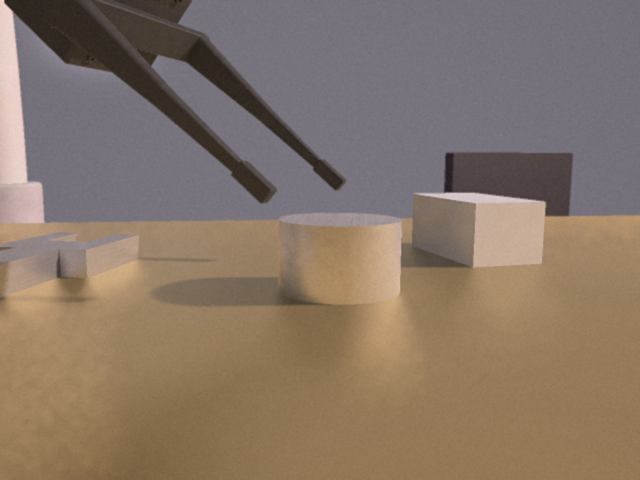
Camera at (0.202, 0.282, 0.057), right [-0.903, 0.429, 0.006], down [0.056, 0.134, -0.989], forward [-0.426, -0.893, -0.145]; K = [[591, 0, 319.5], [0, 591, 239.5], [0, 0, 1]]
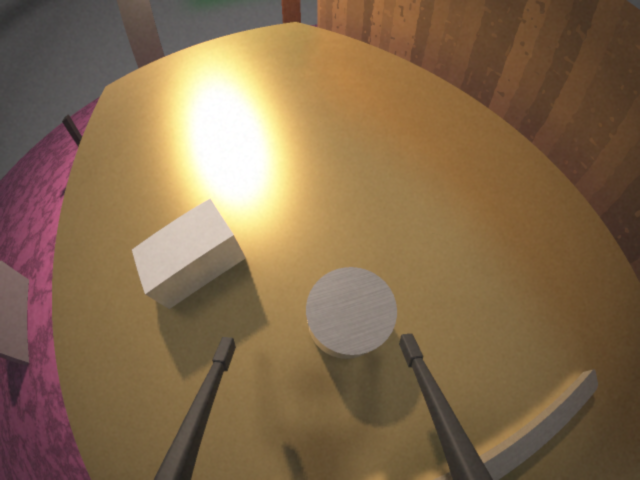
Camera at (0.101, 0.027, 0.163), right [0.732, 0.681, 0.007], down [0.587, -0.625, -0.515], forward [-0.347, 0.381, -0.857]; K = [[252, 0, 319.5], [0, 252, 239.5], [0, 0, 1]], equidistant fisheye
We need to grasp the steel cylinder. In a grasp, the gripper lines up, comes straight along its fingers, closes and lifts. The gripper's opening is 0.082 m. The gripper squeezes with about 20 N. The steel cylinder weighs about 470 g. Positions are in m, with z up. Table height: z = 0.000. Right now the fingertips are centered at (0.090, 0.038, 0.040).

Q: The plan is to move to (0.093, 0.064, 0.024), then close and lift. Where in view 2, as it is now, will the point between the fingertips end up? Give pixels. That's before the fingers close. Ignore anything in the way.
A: (353, 318)

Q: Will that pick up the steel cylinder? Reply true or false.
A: true

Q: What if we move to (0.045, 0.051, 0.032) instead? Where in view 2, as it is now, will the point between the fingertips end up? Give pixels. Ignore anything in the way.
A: (275, 274)

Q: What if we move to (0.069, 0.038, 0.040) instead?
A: (287, 316)

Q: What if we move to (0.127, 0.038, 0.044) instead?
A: (376, 393)

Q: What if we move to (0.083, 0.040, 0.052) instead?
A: (309, 327)

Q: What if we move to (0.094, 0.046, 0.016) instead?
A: (332, 343)

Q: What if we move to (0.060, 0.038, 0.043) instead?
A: (273, 302)

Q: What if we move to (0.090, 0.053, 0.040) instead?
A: (338, 322)
